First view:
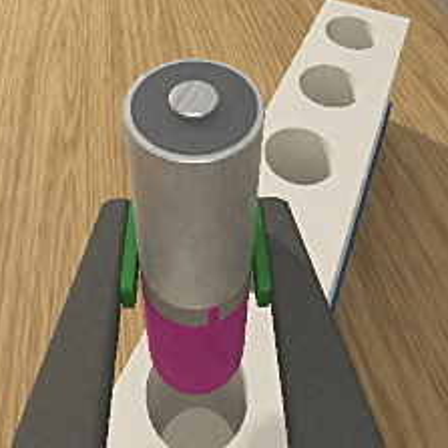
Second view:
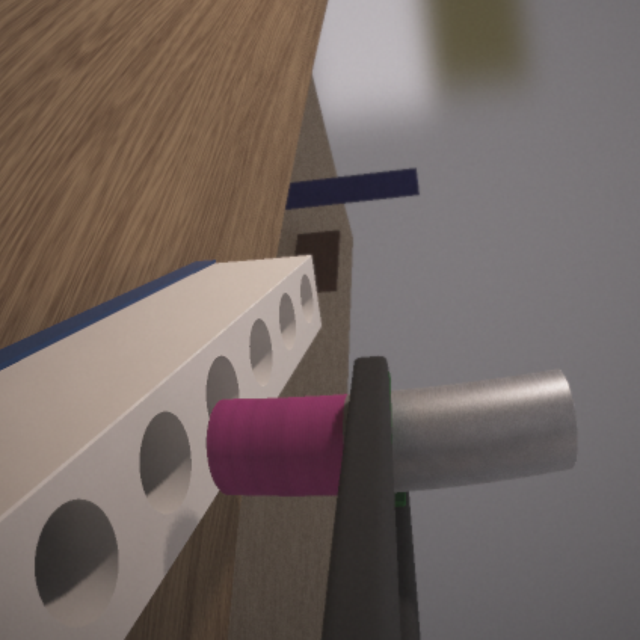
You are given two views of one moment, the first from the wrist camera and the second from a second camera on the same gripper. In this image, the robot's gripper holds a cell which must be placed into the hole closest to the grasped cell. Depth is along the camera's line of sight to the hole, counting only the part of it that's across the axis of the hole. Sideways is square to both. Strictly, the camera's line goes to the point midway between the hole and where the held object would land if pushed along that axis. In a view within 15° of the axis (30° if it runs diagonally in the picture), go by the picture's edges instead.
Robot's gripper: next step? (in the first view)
Move the cell 5 mm nearer to the camera. Then guide it straight in.
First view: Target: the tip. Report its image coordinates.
(196, 337)
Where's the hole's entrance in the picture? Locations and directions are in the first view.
(197, 389)
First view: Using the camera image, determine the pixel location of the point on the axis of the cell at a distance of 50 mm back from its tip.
(195, 189)
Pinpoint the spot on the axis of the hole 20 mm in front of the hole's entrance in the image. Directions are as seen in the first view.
(196, 348)
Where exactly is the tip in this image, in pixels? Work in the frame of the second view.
(225, 446)
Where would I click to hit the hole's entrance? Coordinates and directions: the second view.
(167, 462)
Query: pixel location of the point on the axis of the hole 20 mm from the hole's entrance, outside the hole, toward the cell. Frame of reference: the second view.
(253, 467)
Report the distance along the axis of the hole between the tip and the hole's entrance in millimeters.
13 mm
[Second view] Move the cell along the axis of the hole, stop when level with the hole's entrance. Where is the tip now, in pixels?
(173, 444)
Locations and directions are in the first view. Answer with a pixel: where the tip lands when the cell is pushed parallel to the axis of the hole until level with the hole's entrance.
(196, 363)
